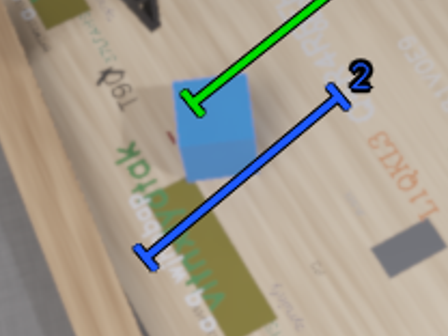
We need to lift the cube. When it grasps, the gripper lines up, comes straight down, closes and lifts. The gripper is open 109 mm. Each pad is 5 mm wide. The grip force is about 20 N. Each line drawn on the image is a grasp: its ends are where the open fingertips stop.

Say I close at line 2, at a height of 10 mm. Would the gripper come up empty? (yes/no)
yes
